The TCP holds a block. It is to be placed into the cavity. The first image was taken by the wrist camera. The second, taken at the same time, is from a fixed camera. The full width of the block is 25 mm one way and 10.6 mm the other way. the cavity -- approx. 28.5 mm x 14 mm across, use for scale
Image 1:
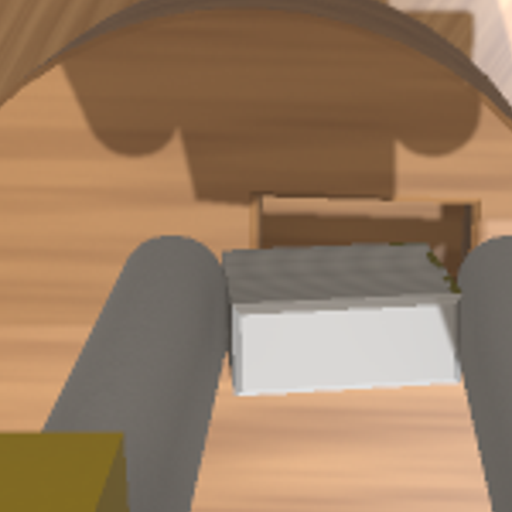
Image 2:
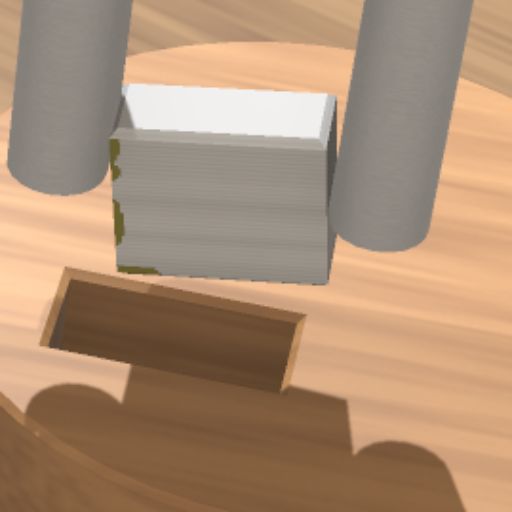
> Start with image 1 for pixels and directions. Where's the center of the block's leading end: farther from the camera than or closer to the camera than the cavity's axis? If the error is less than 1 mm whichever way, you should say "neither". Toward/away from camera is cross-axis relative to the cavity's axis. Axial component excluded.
neither
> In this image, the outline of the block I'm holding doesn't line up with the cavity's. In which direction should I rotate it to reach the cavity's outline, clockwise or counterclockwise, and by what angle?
Clockwise, 2°.
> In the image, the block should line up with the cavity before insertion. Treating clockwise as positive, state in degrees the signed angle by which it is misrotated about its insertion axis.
-2°
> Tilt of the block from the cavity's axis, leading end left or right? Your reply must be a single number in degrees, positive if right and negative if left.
-8
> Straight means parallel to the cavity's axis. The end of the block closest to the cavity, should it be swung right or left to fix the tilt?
It should be swung right.
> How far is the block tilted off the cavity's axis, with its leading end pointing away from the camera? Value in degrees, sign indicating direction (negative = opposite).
1
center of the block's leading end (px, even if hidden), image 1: (323, 284)
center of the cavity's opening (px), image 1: (363, 252)
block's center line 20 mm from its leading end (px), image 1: (347, 342)
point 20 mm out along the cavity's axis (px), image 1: (366, 305)
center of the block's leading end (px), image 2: (228, 256)
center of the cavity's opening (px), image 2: (174, 329)
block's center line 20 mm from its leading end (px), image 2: (223, 121)
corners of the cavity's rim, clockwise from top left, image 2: (70, 272), (298, 317), (280, 389), (47, 342)
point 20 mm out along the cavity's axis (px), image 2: (192, 199)
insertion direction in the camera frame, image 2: [-0.08, 0.76, 0.64]
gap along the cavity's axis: 12.5 mm
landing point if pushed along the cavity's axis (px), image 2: (215, 337)
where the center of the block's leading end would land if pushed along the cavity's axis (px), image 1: (325, 253)
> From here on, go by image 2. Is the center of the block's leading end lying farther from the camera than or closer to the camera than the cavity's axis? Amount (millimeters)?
closer, 0.2 mm
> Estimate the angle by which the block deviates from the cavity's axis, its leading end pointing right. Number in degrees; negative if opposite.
8
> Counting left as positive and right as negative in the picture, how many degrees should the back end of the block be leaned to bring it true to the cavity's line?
-8°
